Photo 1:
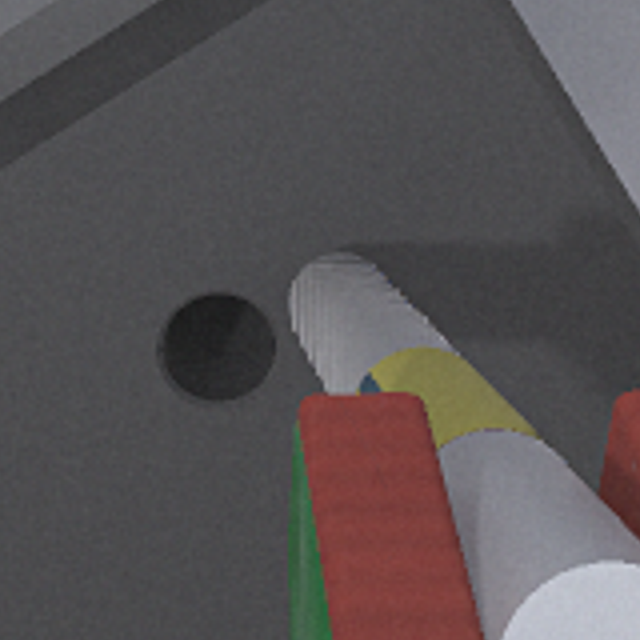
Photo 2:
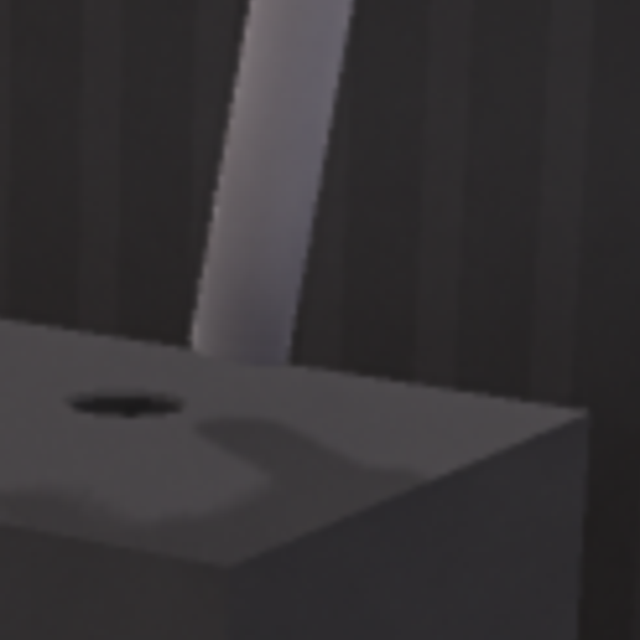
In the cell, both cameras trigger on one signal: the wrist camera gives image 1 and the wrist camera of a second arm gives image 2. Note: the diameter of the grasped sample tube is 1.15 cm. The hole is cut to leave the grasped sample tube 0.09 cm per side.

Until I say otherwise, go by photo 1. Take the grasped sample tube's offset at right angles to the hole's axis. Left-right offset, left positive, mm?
-14.5 mm
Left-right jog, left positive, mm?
14.5 mm
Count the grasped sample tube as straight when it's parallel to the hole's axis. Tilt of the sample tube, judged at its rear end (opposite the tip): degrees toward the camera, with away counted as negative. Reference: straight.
9°
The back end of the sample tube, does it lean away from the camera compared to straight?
No
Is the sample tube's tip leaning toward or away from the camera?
It's leaning away from the camera.
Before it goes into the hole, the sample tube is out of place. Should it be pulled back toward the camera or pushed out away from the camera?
Pushed out
